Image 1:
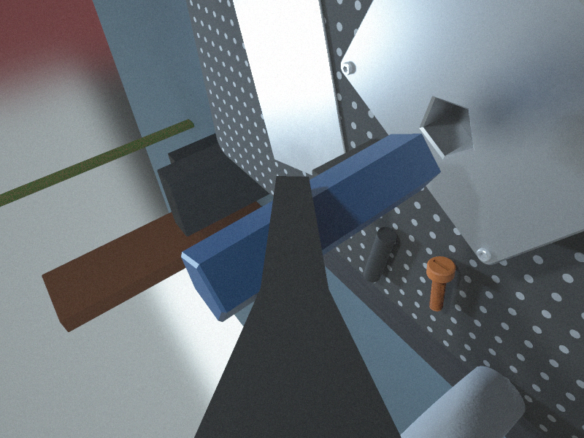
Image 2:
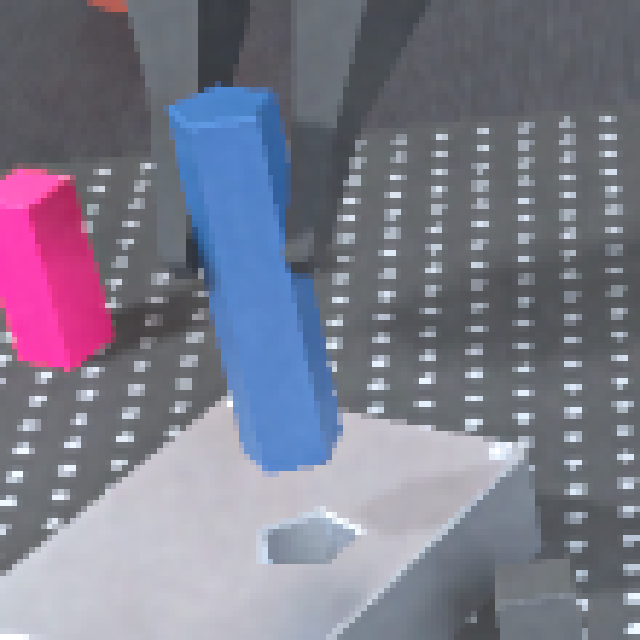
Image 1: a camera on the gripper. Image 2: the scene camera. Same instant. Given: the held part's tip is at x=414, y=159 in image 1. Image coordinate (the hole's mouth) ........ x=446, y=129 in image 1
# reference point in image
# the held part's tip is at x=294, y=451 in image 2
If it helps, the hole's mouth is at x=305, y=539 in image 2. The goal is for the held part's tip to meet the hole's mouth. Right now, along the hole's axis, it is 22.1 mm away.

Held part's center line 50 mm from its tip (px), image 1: x=306, y=225
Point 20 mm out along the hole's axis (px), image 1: x=410, y=149
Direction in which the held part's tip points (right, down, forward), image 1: [0.79, -0.47, 0.40]
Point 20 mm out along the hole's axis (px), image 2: x=289, y=468
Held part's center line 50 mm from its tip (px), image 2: x=253, y=260
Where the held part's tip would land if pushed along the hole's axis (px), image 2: x=312, y=529
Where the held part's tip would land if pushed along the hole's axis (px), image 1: x=454, y=136
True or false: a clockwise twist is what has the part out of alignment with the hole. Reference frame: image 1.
False
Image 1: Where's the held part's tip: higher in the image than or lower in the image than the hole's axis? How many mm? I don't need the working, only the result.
Lower, 4 mm
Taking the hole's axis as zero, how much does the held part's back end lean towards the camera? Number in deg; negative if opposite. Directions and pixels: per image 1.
0.5
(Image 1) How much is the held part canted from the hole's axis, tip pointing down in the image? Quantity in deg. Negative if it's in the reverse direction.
-1.5
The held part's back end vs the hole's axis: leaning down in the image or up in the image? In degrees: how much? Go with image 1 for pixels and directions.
Down, 1.5 degrees
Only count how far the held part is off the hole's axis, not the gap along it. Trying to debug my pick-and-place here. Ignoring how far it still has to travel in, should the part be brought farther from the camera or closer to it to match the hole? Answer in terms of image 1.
Farther
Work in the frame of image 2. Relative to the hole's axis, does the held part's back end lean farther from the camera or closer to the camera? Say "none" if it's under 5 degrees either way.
none
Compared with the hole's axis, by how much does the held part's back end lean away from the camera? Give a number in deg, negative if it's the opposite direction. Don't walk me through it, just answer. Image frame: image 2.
1.3
